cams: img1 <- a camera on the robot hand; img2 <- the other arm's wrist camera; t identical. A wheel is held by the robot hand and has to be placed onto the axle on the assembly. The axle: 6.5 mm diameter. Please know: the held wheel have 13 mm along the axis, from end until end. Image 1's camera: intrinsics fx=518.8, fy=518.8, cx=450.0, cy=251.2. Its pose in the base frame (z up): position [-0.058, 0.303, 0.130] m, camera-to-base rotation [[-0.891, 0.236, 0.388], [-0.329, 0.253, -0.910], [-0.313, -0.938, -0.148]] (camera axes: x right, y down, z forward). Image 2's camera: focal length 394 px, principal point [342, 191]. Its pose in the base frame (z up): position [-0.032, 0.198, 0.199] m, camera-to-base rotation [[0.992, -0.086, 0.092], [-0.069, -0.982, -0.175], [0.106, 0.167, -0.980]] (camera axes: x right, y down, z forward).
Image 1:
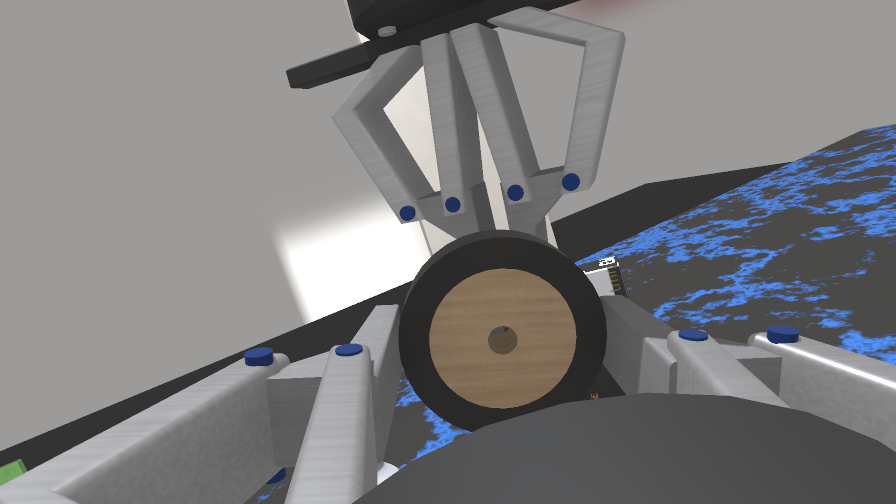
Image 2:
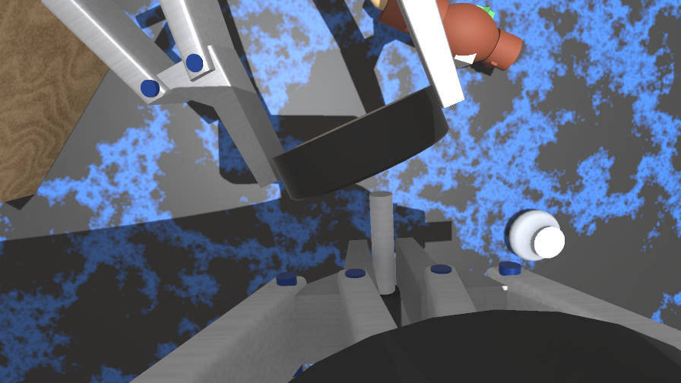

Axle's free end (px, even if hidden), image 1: [494, 307]
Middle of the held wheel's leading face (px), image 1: [497, 322]
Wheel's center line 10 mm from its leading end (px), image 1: [501, 336]
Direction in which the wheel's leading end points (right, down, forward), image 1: [-0.01, -0.19, 0.98]
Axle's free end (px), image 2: [380, 193]
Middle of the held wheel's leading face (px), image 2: [368, 163]
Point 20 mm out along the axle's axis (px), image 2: [378, 122]
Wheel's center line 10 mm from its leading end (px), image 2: [354, 131]
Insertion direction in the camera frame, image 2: [0.06, 0.97, 0.25]
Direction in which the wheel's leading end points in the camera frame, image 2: [0.41, 0.90, 0.16]
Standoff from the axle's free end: 8.4 mm
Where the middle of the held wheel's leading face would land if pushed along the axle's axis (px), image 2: [369, 192]
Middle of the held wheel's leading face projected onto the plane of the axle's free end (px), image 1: [505, 312]

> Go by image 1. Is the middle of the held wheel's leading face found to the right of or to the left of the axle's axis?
Right

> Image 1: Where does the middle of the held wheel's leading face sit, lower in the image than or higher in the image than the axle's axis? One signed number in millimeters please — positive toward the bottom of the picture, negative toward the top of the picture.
1.1

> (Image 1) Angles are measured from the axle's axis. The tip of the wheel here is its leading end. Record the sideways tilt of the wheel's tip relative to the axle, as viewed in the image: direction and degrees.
Left, 21.2°

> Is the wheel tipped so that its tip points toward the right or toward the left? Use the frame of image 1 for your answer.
Its tip points toward the left.
